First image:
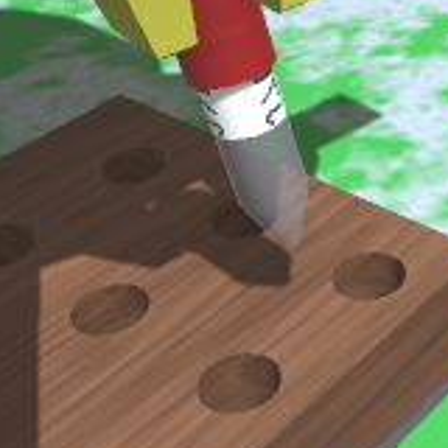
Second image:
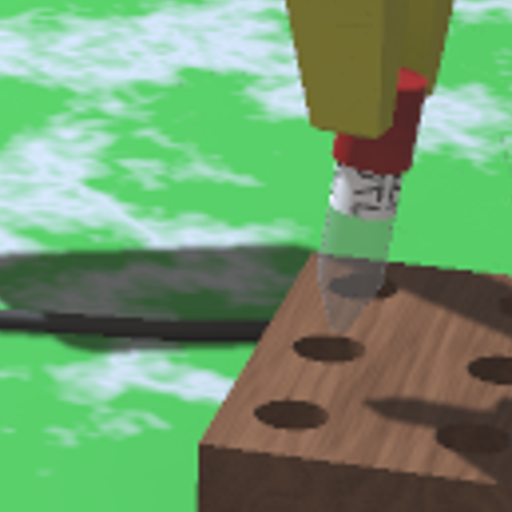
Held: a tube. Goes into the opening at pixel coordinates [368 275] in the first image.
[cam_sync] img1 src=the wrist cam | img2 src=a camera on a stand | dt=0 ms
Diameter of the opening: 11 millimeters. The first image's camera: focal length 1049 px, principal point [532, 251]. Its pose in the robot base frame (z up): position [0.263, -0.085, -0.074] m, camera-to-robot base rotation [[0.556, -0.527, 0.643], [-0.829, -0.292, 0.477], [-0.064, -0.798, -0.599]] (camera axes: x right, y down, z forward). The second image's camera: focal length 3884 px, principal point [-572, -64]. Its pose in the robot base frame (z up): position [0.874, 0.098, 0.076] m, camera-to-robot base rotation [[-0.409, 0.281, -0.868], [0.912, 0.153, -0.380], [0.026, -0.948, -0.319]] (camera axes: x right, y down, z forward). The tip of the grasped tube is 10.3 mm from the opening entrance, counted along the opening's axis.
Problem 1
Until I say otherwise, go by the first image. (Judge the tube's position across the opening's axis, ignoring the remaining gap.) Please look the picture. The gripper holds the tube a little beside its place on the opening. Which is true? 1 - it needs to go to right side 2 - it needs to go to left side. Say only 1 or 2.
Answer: 1
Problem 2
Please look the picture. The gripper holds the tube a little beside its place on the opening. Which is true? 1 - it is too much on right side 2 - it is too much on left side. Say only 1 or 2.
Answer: 2
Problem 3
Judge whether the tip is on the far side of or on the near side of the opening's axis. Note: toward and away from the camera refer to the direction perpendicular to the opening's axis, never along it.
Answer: near side
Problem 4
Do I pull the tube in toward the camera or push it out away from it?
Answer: Push it out away from the camera, 2.8 mm.
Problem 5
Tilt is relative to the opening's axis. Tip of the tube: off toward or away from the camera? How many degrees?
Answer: Toward, 5°
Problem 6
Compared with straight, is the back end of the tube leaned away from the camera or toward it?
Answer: Away from the camera
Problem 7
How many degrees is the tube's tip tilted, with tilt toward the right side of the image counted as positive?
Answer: 7°
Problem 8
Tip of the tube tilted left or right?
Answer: Right
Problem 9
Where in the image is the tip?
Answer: [291, 243]
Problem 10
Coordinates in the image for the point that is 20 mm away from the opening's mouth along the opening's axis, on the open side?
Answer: [354, 164]
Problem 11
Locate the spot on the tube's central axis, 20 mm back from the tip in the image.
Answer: [248, 117]
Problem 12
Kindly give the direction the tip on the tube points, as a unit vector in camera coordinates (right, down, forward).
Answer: [0.14, 0.80, 0.59]
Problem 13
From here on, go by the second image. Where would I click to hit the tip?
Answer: [339, 329]
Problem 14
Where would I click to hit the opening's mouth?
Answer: [292, 414]
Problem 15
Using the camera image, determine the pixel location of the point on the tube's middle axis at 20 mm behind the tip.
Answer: [363, 204]
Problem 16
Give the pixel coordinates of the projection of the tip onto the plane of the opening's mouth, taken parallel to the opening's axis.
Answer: [337, 394]
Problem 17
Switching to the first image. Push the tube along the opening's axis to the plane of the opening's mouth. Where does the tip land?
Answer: [301, 299]
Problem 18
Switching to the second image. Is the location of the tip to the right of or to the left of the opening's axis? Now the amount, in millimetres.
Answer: 6.4 mm right
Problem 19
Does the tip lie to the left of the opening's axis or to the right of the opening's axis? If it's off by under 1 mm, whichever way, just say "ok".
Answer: right
